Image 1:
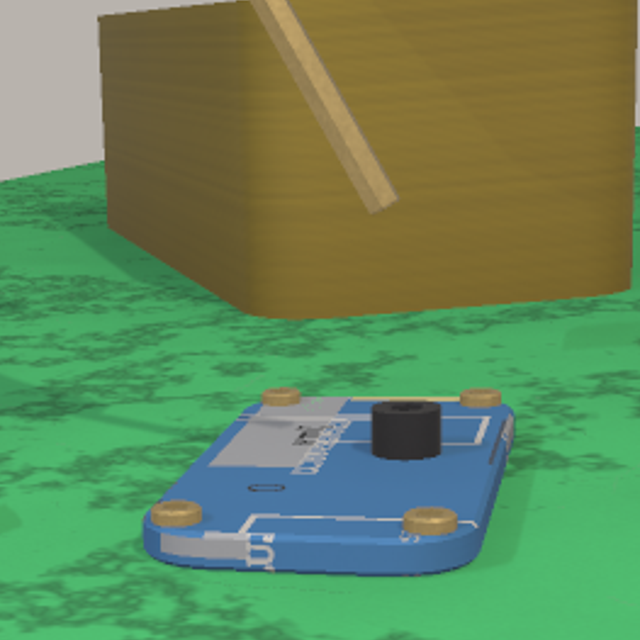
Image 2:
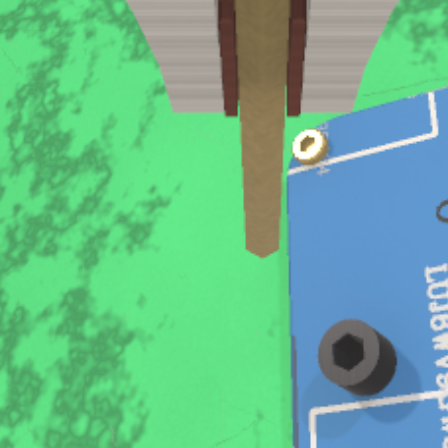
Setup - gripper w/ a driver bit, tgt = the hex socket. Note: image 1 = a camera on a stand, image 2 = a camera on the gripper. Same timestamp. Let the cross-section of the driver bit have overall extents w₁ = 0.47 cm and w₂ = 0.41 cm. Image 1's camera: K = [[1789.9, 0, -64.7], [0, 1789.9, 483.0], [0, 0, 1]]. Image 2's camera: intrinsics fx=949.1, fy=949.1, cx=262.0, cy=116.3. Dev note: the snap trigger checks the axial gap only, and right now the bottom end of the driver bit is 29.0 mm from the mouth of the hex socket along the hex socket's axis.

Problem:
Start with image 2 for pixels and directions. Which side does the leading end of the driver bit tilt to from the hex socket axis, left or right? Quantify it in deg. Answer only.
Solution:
Left, 28°

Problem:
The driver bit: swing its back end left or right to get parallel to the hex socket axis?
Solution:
Left

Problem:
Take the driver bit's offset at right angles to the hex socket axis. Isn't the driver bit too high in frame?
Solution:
Yes
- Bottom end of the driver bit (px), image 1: (386, 207)
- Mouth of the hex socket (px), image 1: (405, 406)
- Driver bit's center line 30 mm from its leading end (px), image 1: (278, 15)
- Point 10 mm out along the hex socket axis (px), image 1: (405, 337)
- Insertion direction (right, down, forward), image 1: [0.07, 0.97, 0.24]
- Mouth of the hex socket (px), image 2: (348, 351)
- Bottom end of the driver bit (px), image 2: (262, 241)
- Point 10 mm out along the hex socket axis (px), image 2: (318, 332)
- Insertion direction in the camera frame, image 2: [0.48, 0.45, 0.76]
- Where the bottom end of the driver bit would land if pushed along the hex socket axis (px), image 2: (356, 310)
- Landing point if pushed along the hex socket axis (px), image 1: (388, 415)

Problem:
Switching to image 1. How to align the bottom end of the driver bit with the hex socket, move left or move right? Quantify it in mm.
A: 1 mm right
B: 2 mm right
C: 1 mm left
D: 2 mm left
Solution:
B
